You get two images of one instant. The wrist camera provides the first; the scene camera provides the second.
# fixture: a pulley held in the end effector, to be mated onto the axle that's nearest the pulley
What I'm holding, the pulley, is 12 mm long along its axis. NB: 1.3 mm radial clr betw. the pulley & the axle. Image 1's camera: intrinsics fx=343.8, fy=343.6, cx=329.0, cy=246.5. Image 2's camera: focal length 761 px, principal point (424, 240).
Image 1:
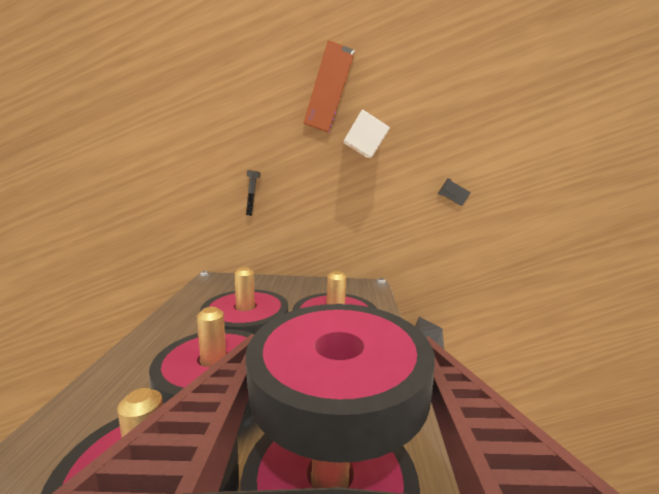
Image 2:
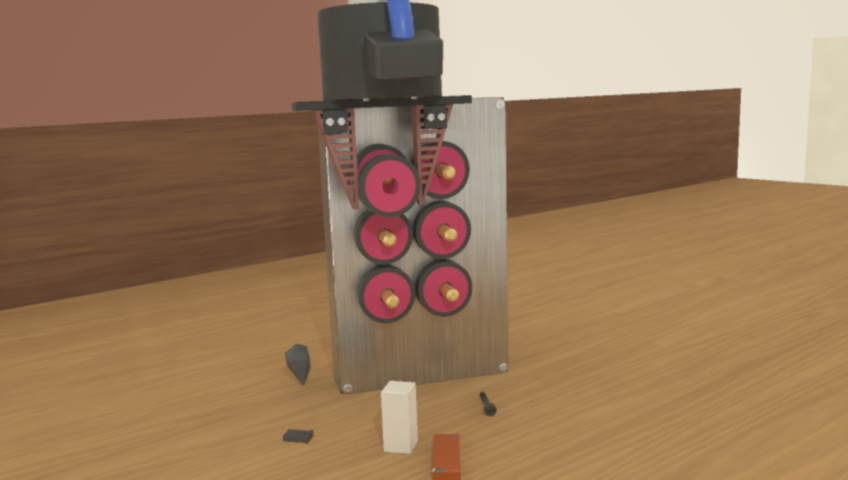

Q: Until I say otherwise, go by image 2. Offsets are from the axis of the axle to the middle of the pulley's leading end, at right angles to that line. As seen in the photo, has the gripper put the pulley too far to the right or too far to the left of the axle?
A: It has put it too far to the left.
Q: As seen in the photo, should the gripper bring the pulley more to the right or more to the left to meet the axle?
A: It should bring it more to the right.
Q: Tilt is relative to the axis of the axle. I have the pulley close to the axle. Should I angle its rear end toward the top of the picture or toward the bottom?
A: Bottom
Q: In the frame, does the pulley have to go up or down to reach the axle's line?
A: It has to go up in the frame.
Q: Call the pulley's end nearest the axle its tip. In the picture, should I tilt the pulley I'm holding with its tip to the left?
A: No
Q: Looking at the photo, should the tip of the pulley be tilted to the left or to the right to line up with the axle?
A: To the right.
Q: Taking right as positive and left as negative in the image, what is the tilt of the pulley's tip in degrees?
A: -2°
